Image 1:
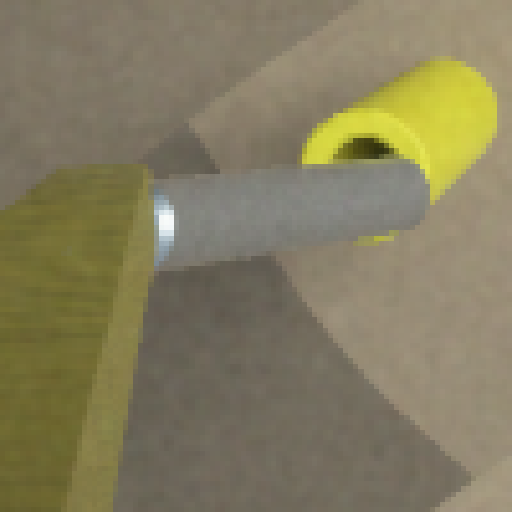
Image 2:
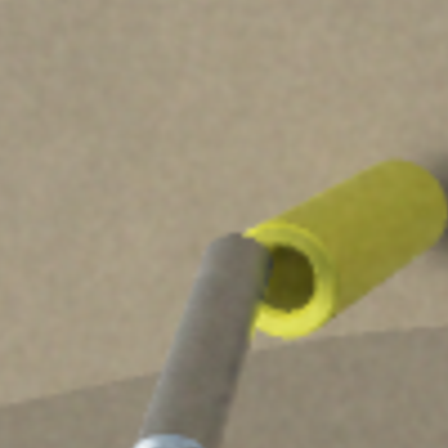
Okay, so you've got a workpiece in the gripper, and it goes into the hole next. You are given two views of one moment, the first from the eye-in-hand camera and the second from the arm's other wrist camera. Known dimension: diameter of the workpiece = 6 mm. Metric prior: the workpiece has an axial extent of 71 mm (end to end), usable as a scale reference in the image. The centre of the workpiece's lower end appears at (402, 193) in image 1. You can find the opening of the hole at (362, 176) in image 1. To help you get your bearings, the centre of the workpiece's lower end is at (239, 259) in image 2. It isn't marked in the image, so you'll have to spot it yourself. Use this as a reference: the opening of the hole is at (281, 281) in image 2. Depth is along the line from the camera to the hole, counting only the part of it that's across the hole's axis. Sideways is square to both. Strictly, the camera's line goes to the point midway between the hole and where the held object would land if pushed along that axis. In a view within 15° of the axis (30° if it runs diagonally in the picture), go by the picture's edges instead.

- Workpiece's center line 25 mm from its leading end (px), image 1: (201, 219)
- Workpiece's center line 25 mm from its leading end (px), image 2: (188, 417)
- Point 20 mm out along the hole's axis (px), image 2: (177, 345)
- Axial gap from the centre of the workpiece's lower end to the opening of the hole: 2.1 mm
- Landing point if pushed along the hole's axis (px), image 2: (249, 254)
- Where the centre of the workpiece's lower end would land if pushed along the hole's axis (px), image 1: (408, 188)
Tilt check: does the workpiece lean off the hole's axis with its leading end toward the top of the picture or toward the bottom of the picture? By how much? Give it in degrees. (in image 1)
Down, 6 degrees
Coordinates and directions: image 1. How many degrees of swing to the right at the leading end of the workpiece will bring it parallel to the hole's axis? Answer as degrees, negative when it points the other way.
-20
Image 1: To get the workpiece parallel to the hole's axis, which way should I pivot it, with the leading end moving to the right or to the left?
Left
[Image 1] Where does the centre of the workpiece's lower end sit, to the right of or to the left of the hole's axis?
Right
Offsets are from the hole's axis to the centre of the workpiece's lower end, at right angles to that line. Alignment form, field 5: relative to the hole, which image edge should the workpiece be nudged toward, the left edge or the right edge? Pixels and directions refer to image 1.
Left edge
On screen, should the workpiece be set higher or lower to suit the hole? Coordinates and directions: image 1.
higher
